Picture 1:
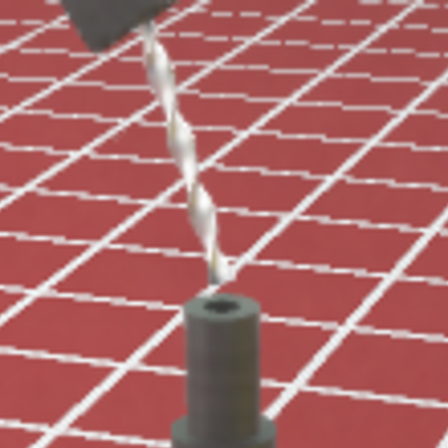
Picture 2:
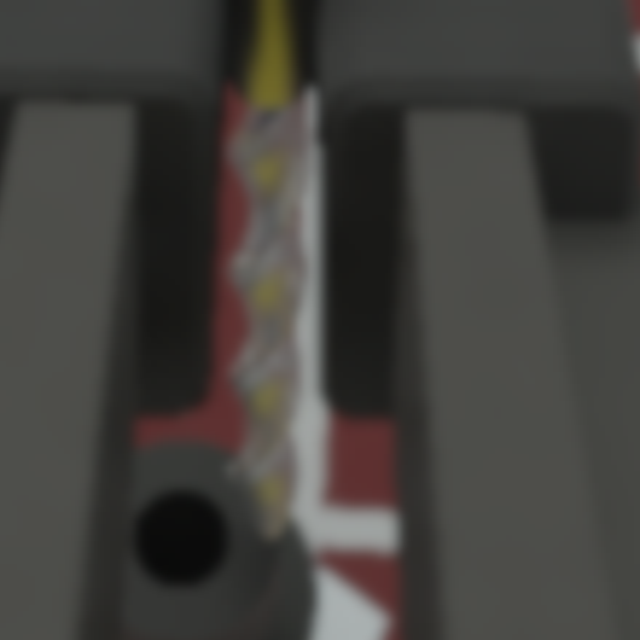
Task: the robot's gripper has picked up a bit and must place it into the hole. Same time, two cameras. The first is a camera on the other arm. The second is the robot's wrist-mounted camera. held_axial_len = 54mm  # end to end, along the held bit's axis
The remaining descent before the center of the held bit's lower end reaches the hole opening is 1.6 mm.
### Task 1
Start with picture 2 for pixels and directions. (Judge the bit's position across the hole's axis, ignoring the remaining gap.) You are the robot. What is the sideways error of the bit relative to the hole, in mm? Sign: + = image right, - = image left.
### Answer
+3.6 mm
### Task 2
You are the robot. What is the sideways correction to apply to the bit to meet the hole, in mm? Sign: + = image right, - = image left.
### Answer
-3.6 mm
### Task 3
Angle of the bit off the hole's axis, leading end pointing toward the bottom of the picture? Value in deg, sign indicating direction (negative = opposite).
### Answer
17.2
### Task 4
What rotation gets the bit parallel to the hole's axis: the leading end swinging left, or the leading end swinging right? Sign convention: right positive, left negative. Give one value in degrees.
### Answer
0.4
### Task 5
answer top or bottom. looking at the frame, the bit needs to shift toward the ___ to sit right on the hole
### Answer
bottom
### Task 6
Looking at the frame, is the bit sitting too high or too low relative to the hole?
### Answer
Too high
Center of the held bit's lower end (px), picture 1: [222, 282]
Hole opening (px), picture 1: [221, 306]
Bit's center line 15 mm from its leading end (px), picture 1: [182, 149]
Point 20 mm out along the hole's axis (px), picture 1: [219, 121]
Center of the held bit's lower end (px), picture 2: [262, 508]
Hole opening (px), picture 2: [181, 538]
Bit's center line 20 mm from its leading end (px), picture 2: [268, 245]
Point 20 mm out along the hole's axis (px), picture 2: [165, 434]
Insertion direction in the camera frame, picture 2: [0.00, 0.40, 0.91]
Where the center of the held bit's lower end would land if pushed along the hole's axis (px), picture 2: [262, 515]
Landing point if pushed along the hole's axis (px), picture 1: [222, 295]
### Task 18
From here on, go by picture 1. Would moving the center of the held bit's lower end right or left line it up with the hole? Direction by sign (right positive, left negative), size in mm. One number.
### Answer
-0.1
